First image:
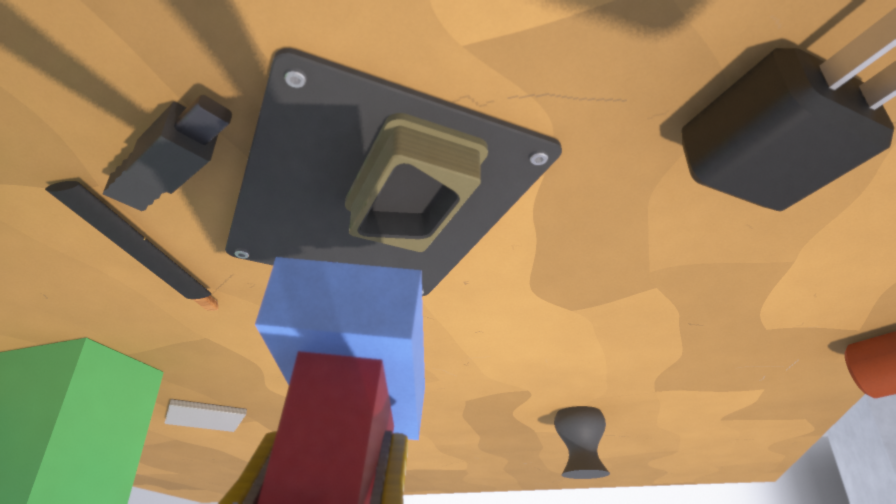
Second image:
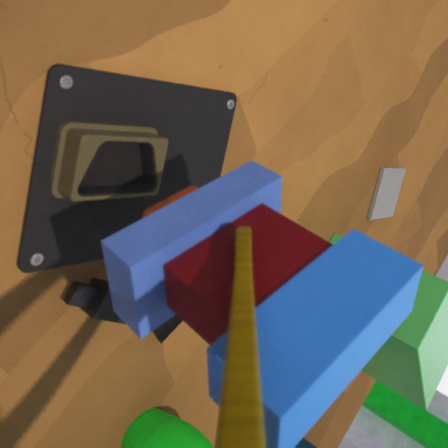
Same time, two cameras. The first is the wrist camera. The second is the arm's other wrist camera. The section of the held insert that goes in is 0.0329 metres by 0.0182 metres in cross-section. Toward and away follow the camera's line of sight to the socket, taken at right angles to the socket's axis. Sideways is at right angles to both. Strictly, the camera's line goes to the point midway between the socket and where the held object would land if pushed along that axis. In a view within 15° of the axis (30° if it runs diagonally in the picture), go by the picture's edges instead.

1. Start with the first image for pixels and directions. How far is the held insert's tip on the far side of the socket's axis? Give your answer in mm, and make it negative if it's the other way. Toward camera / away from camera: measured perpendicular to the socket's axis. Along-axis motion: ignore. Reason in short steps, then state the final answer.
The first image: tip at (370, 300), socket at (410, 210)
The second image: tip at (171, 218), socket at (124, 168)
Let g be the gap along the axis, d the offset away from the first image's camera, and s the offset to the right in the first image
s ≈ -8.4 mm
In the first image it looks 21.5 mm out along the axis: 0.82 g + 0.58 d + 0.02 s = 21.5
In the second image it looks 7.7 mm across the axis (down is positive): -0.64 d - 0.77 s = 7.7
Solving: g = 27.8 mm, d = -1.9 mm
So: -1.9

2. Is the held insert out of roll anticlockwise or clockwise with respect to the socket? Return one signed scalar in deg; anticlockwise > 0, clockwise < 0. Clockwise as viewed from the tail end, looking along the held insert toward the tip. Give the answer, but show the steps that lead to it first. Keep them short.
Across its tip, its midline runs from (333, 297) to (407, 304)
Matched to the socket, that would run from (334, 290) to (404, 311)
So it's rolled about 24° anticlockwise
So: 24

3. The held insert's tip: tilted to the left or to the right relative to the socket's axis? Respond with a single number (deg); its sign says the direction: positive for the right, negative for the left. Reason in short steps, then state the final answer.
Tip at (370, 300)
30 mm back along its center line: (345, 428)
If it were straight, that would be at (359, 431)
The difference has a component of 13.7 px to the left
At about 4.92 px/mm, that's 13.7 / 4.92 = 2.8 mm
Its tail end leans asin(2.8 / 30) = 5° that way, so its tip points to the right
So: 5

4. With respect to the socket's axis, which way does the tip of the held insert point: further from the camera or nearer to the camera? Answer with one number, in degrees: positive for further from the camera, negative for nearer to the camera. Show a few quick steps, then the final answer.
If it were straight, the held insert would be seen about 64° from end-on
It's seen about 62° from end-on
Its tail end leans 64 - 62 = 2° nearer to the camera, so its tip points further from the camera
So: 2
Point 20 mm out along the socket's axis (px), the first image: (407, 276)
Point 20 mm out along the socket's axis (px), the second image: (159, 185)
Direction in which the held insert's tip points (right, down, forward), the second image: [-0.71, -0.35, 0.61]
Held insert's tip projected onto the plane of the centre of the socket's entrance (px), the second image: (121, 190)
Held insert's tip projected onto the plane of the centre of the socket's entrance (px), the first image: (378, 203)
